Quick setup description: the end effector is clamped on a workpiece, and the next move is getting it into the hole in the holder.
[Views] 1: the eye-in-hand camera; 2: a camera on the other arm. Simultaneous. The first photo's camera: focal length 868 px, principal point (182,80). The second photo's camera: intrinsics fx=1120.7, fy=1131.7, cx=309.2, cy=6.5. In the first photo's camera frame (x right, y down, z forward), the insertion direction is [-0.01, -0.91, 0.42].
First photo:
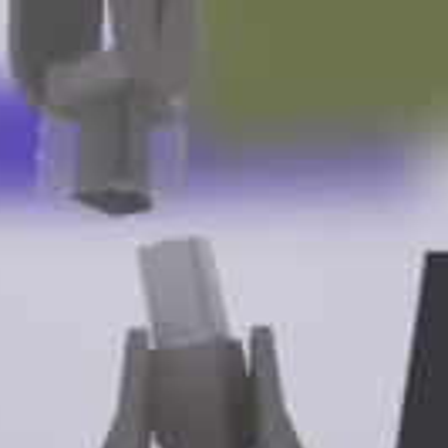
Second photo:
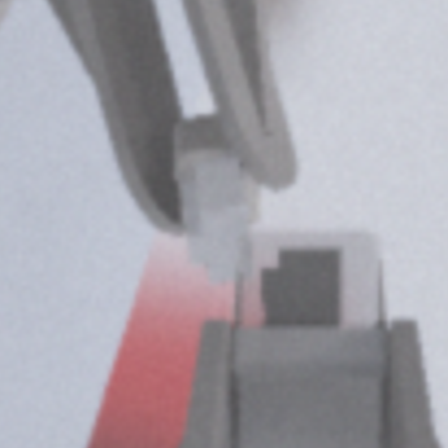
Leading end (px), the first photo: (172,246)
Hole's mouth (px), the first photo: (112,203)
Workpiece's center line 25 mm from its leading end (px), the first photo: (204,416)
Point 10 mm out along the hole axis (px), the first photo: (111,263)
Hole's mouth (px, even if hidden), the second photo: (309,289)
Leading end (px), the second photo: (228,247)
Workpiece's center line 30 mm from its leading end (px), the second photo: (212,145)
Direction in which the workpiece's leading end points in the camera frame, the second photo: [0.15, 0.35, -0.92]
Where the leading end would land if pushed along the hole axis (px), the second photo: (223,289)
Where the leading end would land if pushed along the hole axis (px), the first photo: (172,192)

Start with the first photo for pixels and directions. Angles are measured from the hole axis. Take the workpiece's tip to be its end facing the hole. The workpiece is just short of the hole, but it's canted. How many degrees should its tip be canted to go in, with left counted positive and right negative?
-10°

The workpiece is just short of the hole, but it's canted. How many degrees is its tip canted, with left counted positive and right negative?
+10°

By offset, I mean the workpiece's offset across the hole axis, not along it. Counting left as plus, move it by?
9.7 mm

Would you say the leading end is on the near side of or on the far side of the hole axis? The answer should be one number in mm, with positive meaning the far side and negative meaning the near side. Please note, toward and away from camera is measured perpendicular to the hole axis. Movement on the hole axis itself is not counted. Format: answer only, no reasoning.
-6.0

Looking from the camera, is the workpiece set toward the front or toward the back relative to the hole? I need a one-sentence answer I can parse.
It is set toward the front.

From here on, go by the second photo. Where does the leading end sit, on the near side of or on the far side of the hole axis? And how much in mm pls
Far side, 0.8 mm
